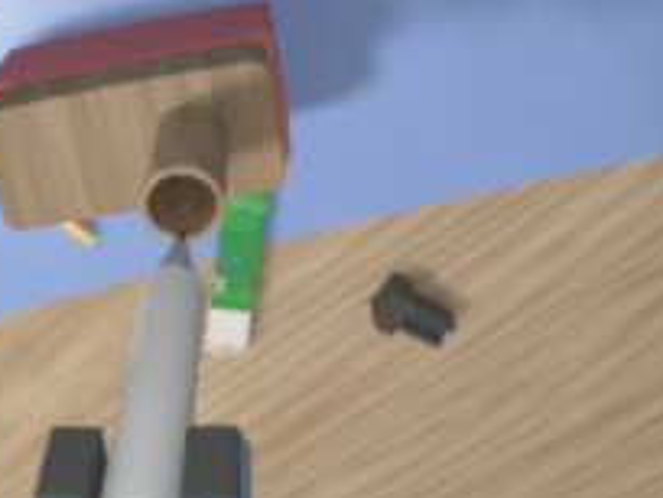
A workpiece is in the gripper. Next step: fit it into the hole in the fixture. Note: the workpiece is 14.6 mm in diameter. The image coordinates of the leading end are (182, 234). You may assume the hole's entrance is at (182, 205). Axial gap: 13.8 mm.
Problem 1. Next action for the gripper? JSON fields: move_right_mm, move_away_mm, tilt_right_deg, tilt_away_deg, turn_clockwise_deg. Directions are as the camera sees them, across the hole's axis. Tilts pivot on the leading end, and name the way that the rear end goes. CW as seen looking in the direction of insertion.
{"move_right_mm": -1.1, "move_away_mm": -0.6, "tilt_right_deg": 0, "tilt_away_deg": 0, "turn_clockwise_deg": 0}
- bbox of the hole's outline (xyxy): [146, 173, 218, 236]
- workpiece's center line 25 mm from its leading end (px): (174, 289)
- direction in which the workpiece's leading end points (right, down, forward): [0.04, -0.66, 0.75]
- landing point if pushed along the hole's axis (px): (186, 208)
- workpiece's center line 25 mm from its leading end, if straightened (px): (174, 289)
